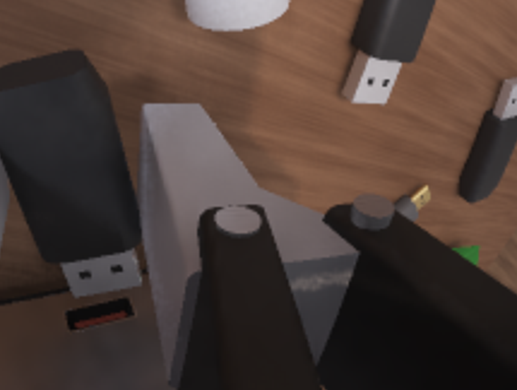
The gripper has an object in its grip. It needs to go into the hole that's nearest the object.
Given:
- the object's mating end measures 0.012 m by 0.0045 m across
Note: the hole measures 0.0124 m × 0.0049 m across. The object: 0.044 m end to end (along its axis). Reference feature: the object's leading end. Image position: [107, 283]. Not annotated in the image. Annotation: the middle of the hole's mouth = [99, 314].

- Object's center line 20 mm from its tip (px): [79, 201]
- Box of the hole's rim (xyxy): [64, 296, 135, 331]
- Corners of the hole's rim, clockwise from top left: [64, 311], [128, 296], [135, 315], [69, 331]
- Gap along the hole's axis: 9.5 mm
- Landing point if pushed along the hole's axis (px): [111, 313]
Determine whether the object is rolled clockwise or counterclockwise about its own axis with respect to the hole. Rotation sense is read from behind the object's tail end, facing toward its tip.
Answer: Clockwise
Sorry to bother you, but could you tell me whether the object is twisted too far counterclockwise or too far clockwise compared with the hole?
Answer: Clockwise
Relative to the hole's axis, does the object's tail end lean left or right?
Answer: Left
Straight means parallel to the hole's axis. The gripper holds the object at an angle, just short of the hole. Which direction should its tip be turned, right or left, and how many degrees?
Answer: Left, 7 degrees
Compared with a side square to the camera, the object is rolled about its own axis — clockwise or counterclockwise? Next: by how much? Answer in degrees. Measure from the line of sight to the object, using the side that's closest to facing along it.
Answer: 10° clockwise
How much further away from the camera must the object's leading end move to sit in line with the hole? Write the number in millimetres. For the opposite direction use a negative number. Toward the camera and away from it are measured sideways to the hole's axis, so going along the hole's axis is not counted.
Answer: 0.4
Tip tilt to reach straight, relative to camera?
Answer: 2° away from the camera.
